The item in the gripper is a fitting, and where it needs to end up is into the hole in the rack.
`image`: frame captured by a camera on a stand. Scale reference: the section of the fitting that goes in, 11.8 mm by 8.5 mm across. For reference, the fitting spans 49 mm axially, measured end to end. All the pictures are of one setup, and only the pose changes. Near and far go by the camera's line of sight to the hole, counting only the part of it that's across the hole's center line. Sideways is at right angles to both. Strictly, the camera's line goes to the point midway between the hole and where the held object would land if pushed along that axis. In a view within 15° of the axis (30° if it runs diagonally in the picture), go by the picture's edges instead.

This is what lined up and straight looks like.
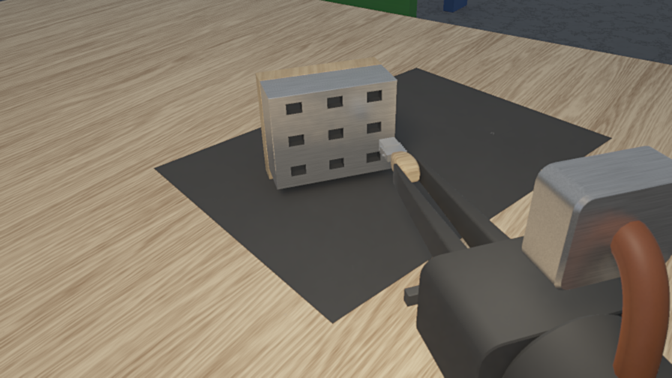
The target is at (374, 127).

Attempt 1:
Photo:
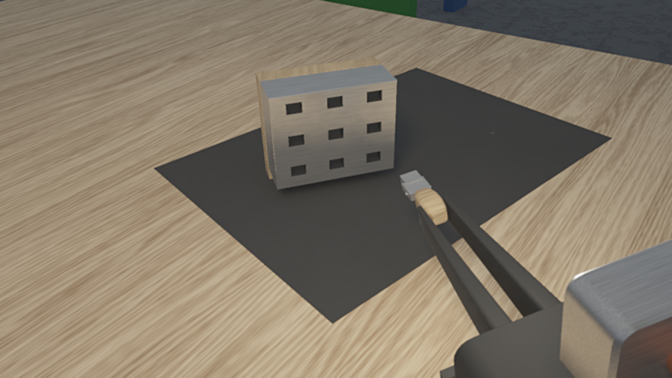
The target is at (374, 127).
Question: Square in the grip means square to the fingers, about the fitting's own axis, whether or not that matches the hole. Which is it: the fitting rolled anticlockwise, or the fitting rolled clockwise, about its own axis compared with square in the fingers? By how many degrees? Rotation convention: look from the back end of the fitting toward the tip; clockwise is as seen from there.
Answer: 0 degrees

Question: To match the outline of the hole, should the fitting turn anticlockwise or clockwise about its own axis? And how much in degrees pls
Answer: clockwise, 10 degrees

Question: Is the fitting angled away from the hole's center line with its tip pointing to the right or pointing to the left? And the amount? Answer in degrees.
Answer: 0 degrees
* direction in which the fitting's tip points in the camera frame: [-0.29, -0.52, 0.80]

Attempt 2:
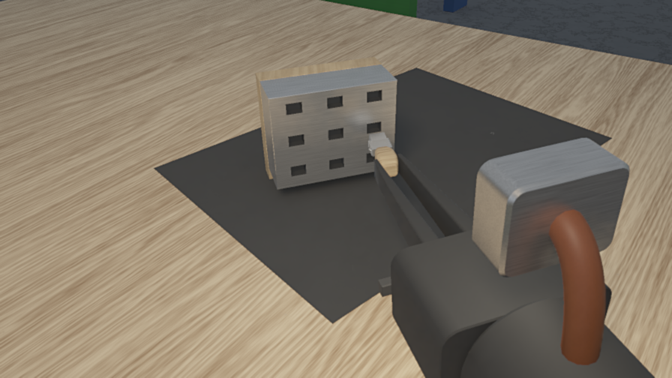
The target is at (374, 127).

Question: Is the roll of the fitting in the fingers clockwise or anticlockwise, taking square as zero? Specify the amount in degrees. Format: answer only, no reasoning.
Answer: 0 degrees

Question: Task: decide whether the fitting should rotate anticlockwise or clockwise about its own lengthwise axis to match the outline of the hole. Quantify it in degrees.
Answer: clockwise, 3 degrees

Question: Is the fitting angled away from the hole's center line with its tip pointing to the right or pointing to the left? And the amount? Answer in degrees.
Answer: right, 8 degrees
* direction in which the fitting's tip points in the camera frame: [-0.14, -0.55, 0.82]

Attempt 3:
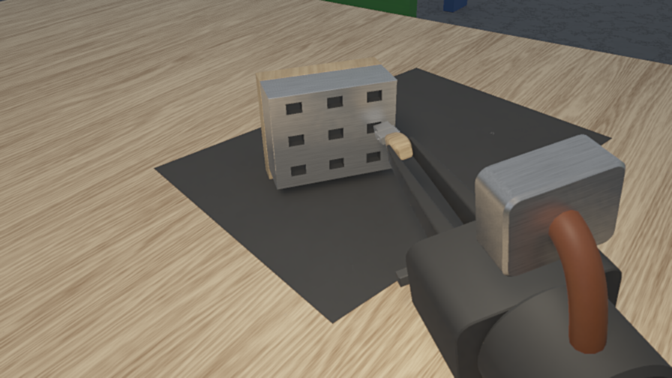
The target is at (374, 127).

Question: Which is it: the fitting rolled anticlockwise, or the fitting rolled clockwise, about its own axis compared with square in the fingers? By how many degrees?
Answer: clockwise, 1 degree

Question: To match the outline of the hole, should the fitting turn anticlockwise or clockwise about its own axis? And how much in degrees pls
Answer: clockwise, 10 degrees
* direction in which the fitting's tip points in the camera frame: [-0.28, -0.45, 0.85]

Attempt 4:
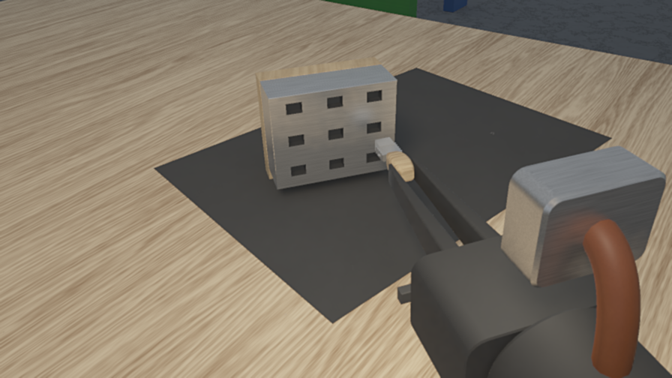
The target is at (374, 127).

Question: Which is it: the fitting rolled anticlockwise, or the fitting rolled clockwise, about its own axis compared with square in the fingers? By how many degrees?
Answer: clockwise, 1 degree

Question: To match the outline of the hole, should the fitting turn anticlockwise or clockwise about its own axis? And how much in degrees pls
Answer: clockwise, 1 degree

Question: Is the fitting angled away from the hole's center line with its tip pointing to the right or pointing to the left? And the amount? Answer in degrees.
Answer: 0 degrees
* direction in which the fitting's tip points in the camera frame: [-0.29, -0.52, 0.80]

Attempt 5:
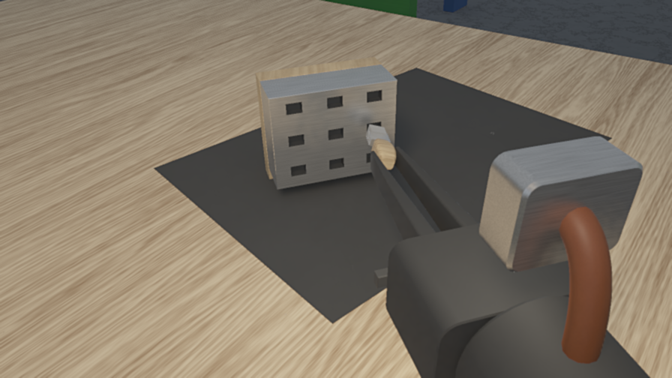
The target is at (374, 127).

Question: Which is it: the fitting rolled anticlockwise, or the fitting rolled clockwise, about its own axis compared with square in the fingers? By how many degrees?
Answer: clockwise, 16 degrees

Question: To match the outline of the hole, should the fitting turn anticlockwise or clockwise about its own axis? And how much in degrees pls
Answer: anticlockwise, 17 degrees

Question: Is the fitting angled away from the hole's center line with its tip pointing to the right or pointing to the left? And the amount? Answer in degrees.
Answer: right, 9 degrees
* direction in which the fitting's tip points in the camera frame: [-0.11, -0.55, 0.83]

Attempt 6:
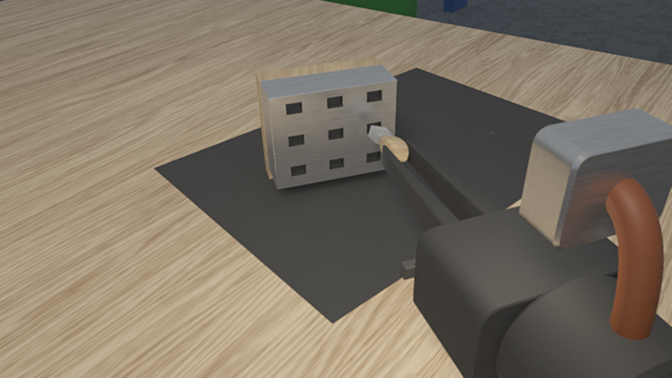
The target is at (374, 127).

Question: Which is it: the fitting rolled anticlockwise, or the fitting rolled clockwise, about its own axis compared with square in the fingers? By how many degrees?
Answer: clockwise, 17 degrees

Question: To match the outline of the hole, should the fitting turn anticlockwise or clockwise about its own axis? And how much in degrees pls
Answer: anticlockwise, 17 degrees
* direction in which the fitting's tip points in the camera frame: [-0.28, -0.42, 0.86]

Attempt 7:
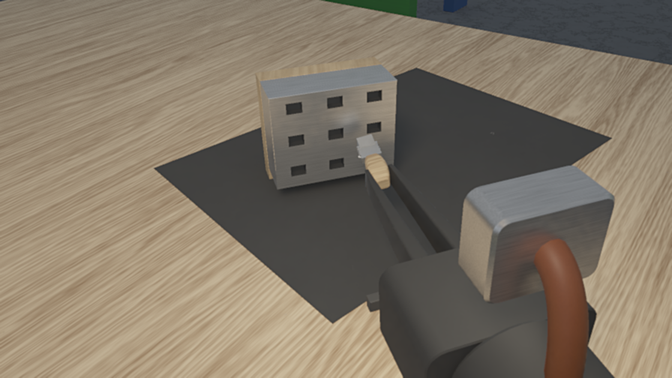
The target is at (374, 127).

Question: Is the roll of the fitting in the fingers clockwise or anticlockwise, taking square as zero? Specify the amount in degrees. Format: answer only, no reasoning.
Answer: anticlockwise, 8 degrees

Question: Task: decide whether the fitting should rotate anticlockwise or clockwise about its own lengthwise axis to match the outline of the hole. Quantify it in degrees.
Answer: clockwise, 11 degrees

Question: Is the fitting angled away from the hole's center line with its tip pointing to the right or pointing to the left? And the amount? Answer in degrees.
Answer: right, 9 degrees
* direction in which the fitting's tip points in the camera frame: [-0.23, -0.69, 0.69]
